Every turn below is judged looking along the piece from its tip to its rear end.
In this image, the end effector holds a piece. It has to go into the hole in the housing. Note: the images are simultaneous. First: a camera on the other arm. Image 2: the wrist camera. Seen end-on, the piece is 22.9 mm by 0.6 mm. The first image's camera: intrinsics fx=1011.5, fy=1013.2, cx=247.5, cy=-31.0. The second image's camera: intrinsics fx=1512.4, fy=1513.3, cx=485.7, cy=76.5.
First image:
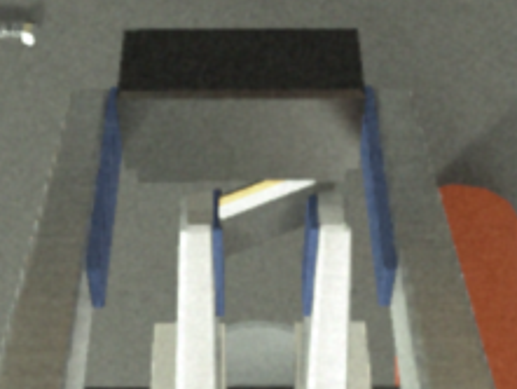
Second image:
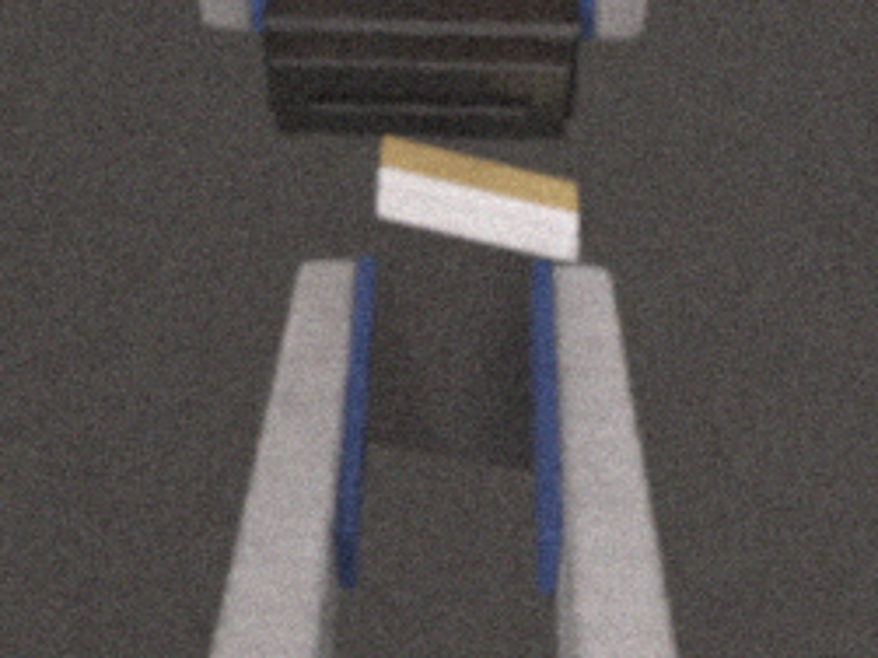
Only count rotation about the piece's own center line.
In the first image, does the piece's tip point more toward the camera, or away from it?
toward
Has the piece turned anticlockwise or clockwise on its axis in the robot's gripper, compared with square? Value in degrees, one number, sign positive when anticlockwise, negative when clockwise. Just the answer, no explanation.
22
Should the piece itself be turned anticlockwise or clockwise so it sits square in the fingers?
clockwise
